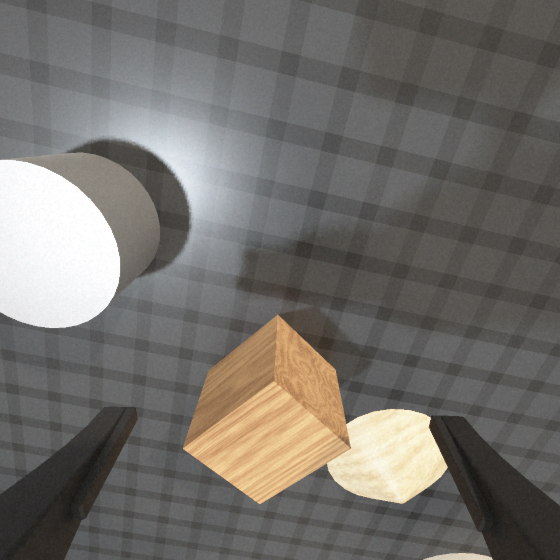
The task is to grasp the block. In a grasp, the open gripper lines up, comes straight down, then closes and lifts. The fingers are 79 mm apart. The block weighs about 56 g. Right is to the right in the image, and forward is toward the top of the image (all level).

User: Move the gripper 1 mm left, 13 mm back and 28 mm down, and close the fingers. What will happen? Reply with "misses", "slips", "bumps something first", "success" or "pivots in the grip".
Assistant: slips

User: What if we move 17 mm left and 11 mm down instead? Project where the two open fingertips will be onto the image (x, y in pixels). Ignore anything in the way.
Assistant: (97, 384) and (360, 391)

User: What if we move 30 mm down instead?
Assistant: (171, 348) and (396, 354)

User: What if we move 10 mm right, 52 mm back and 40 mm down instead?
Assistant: (215, 435) and (396, 441)

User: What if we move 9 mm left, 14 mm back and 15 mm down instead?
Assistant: (135, 412) and (377, 418)

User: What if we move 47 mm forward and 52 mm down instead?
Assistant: (174, 202) and (396, 206)

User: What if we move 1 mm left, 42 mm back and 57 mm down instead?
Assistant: (197, 391) and (366, 396)

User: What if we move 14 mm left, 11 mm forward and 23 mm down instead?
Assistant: (116, 333) and (363, 339)
